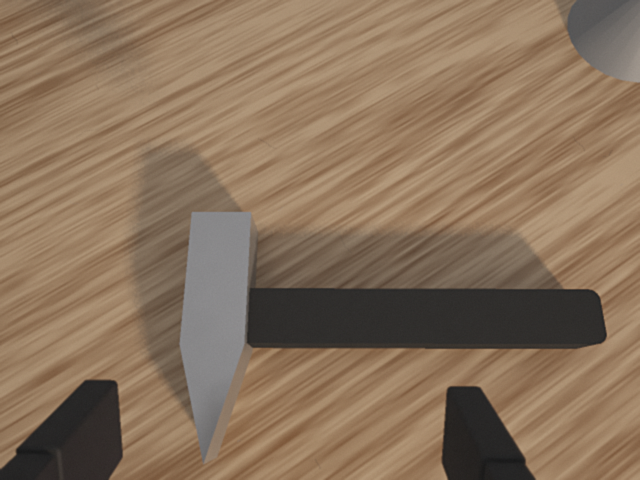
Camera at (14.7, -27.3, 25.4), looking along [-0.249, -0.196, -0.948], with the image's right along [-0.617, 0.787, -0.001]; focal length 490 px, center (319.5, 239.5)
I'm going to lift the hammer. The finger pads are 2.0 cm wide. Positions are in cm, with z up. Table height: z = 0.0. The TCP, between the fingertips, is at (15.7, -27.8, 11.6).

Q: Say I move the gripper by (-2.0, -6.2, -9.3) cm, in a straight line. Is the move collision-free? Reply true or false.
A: false

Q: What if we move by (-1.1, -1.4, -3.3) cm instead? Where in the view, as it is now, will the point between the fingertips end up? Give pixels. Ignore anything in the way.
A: (277, 364)

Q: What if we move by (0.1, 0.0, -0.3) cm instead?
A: (281, 424)

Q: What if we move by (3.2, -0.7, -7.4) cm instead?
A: (230, 473)

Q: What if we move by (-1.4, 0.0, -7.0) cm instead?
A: (316, 388)

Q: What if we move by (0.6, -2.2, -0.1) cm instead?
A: (206, 387)

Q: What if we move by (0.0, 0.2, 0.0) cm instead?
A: (288, 428)

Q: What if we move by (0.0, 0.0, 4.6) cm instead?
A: (262, 432)

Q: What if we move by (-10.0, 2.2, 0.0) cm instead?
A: (546, 194)
